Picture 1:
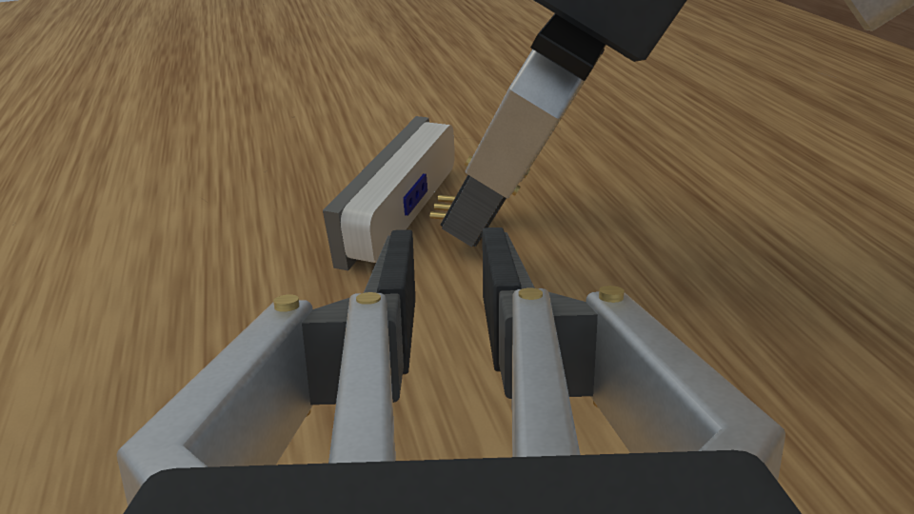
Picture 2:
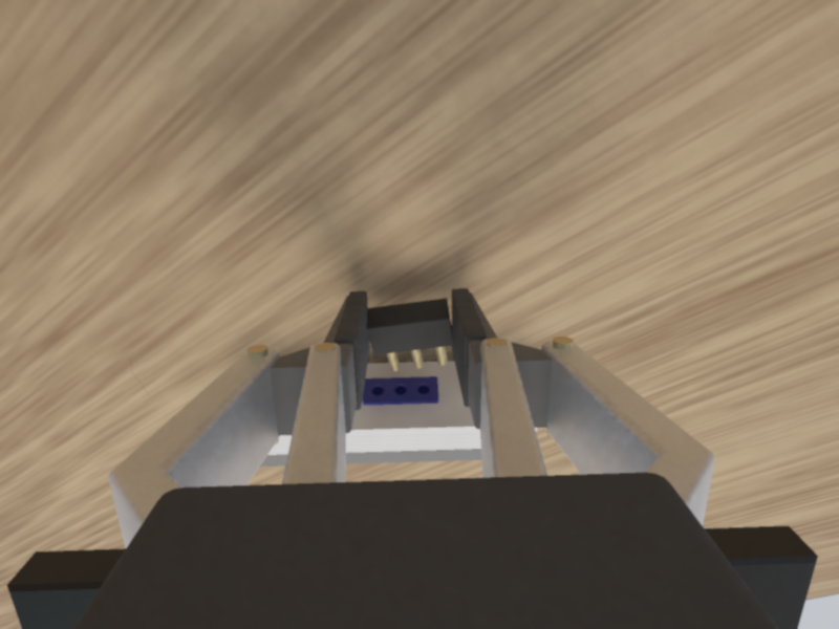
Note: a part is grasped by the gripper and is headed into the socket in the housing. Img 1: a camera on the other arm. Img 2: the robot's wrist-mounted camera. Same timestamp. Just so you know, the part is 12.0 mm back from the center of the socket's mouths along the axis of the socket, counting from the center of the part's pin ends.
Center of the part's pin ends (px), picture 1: (434, 206)
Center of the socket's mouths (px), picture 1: (417, 194)
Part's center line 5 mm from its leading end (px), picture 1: (444, 207)
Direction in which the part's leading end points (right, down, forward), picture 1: [-0.98, -0.10, 0.18]
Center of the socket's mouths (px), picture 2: (400, 389)
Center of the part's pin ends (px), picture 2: (419, 364)
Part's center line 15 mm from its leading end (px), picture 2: (412, 334)
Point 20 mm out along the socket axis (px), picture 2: (398, 352)
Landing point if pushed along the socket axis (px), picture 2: (419, 385)
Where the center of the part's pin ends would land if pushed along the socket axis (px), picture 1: (412, 202)
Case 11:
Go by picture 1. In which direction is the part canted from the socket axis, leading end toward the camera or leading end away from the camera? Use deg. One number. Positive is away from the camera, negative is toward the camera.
-7
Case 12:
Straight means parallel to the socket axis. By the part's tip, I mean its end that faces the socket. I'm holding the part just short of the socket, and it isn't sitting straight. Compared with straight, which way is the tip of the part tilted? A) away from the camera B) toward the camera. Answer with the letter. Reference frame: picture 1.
B
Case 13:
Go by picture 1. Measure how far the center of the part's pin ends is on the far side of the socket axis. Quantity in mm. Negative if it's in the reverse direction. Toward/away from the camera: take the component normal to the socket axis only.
-5
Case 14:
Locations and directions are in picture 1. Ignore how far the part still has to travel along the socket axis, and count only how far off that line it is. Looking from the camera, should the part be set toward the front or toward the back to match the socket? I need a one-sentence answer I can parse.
It should be set toward the back.
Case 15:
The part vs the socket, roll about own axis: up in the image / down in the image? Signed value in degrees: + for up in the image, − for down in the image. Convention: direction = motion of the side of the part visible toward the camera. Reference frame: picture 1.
0
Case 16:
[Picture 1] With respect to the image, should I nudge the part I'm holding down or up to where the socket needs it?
up
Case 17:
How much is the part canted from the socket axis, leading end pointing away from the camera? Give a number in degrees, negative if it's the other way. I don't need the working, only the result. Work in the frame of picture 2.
-1
